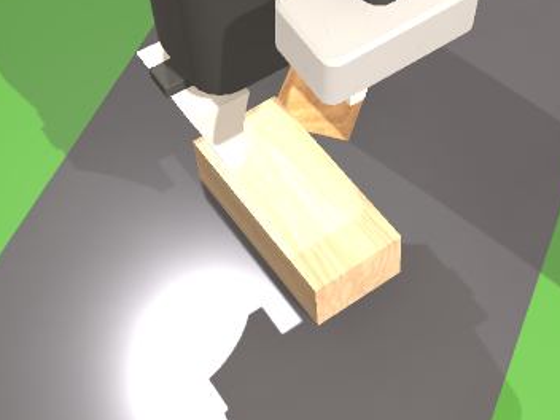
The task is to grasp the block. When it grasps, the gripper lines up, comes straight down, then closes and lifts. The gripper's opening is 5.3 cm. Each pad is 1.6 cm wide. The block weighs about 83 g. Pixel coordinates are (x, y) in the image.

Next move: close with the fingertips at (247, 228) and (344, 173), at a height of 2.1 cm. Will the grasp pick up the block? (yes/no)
yes
